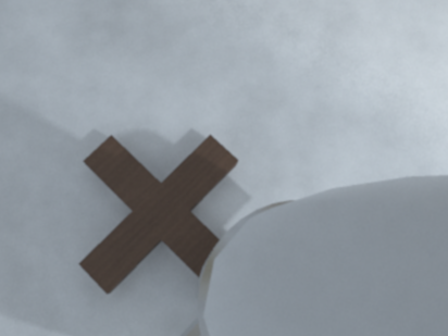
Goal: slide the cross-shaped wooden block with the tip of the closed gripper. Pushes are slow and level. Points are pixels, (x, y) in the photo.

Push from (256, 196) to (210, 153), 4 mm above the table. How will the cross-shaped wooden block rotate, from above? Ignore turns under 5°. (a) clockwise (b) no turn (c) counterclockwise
c
